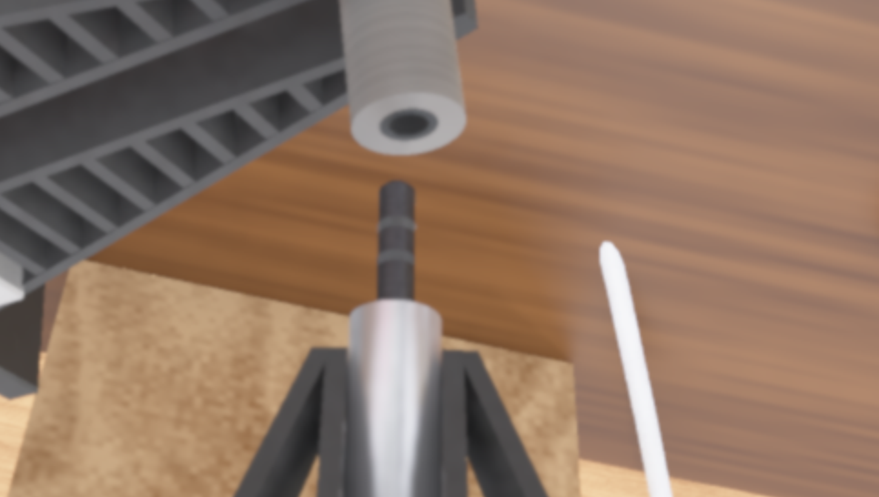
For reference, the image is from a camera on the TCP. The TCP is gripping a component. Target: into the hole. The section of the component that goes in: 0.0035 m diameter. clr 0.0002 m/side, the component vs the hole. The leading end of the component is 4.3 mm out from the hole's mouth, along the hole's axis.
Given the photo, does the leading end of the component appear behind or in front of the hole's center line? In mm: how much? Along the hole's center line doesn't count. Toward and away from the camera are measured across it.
4 mm behind
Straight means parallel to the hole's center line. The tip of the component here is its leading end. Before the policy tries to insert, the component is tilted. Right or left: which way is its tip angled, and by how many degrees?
Right, 6.1 degrees
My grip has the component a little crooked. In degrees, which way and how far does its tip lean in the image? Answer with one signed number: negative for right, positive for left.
-6.1°
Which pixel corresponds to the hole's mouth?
[408, 124]
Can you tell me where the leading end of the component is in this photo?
[397, 186]
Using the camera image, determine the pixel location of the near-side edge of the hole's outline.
[407, 113]
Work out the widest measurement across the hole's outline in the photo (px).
41
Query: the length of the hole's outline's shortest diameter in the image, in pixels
21
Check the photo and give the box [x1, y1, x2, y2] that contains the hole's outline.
[388, 113, 429, 135]
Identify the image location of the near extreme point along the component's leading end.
[396, 180]
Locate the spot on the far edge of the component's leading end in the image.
[398, 192]
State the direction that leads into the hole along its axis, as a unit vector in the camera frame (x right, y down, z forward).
[-0.07, -0.82, 0.56]
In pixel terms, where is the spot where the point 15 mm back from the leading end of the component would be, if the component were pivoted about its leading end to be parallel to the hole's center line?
[412, 330]
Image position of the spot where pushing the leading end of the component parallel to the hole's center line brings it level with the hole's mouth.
[393, 148]
